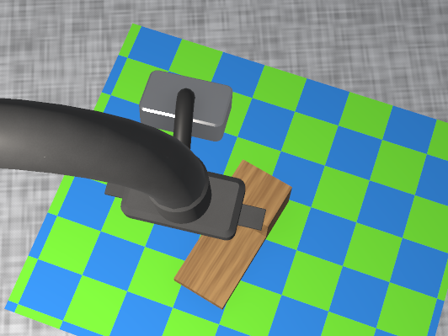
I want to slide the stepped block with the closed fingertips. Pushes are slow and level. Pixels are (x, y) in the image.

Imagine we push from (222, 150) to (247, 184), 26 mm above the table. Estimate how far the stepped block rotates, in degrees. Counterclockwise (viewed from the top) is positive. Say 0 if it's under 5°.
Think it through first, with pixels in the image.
In the image, it goes mostly down.
The center of mass is at (244, 216).
The push's line passes right of the center of mass.
Pushing down, right of the center of mass, turns it clockwise.
Answer: -19
